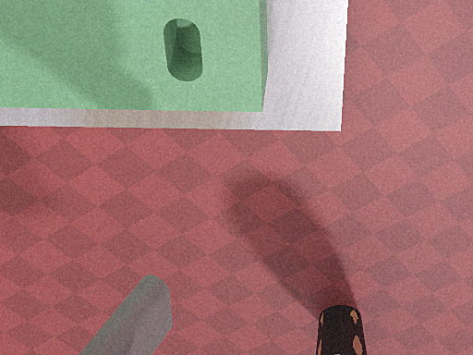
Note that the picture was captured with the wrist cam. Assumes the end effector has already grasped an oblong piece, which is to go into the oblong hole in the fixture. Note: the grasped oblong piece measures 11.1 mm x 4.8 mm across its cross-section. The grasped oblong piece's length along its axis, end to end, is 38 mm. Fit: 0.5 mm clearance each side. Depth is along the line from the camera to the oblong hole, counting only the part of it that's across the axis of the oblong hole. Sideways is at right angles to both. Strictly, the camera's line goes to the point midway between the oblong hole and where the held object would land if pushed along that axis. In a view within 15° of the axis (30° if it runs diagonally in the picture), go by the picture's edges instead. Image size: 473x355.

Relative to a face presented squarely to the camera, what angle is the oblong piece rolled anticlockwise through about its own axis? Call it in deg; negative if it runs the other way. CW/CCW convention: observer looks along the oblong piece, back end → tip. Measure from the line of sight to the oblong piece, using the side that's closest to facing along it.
29.4
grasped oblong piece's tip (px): (157, 302)
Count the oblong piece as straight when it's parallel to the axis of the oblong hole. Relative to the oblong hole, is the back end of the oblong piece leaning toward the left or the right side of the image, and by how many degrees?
Toward the left side, 22.1 degrees
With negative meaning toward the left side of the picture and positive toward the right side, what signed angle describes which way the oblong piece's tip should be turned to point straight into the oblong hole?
-22.1°
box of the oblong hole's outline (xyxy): [163, 18, 202, 81]
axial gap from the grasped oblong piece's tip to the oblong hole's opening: 26 mm
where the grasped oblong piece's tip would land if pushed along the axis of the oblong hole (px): (190, 178)
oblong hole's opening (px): (183, 50)
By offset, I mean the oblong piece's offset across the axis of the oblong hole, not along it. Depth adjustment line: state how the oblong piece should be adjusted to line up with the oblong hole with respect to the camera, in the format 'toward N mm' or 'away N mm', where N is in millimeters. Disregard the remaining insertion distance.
toward 27 mm
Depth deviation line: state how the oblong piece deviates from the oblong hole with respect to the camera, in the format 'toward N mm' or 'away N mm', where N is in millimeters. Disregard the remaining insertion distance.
away 27 mm
